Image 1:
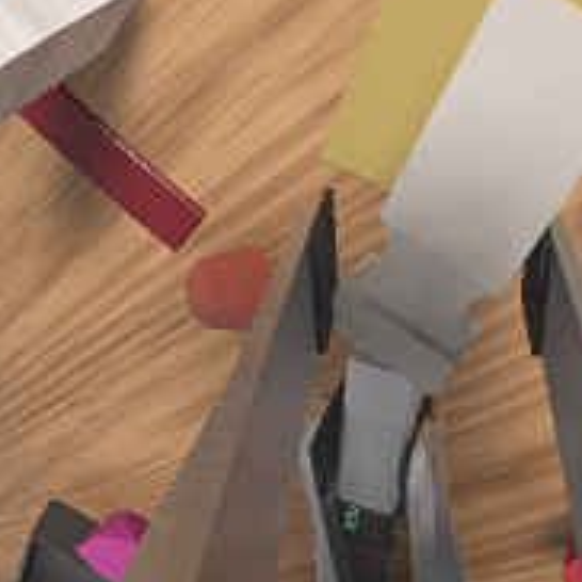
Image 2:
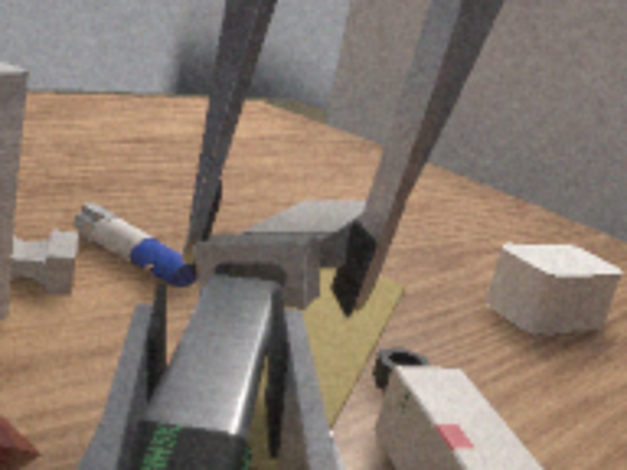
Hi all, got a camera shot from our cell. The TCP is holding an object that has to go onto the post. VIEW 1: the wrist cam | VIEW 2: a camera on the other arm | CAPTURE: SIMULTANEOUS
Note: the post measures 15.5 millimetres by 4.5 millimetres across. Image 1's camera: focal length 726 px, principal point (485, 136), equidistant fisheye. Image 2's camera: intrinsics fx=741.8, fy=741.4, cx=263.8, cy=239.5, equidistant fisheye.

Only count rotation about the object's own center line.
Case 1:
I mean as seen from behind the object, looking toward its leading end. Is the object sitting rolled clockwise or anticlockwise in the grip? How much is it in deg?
Clockwise, 24 degrees

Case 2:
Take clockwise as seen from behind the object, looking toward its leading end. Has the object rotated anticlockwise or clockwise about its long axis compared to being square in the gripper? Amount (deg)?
Clockwise, 24 degrees

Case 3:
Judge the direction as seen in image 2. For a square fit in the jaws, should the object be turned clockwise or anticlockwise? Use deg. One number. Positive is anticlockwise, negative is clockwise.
-24

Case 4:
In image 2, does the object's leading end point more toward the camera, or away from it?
Toward
